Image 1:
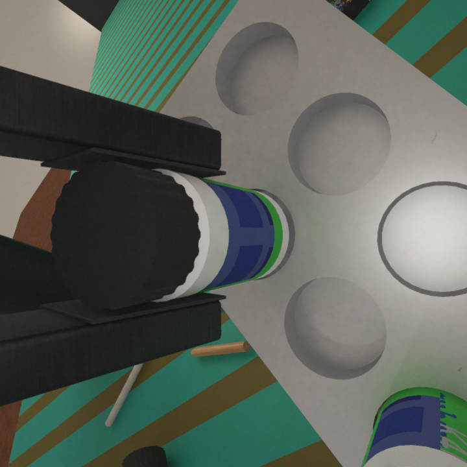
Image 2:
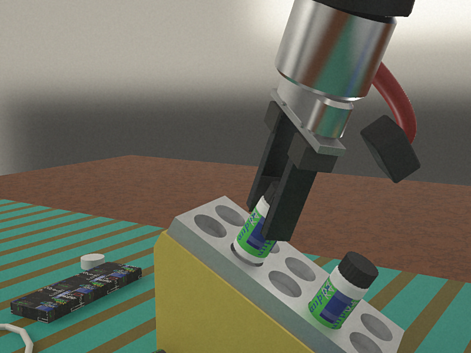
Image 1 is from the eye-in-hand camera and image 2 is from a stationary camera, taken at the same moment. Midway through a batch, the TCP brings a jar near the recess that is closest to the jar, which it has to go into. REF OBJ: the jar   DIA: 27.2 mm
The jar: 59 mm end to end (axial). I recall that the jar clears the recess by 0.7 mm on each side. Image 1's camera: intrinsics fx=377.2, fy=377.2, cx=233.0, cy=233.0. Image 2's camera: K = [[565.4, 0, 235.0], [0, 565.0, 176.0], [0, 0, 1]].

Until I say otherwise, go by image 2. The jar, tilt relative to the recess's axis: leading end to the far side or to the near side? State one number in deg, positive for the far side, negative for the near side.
0
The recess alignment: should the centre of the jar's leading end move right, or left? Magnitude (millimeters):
0 mm
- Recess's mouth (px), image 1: [251, 234]
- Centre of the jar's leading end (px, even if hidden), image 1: [249, 235]
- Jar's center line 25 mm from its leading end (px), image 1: [205, 235]
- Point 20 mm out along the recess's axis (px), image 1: [218, 234]
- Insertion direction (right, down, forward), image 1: [0.48, 0.00, 0.88]
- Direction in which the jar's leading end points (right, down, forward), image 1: [0.48, 0.00, 0.88]
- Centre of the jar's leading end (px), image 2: [247, 253]
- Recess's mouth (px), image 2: [247, 254]
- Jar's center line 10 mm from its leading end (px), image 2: [254, 242]
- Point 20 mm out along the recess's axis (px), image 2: [259, 233]
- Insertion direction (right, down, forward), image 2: [-0.47, 0.81, 0.36]
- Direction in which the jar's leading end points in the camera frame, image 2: [-0.47, 0.81, 0.35]
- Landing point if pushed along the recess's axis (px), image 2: [247, 254]
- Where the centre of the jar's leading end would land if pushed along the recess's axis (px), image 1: [251, 235]
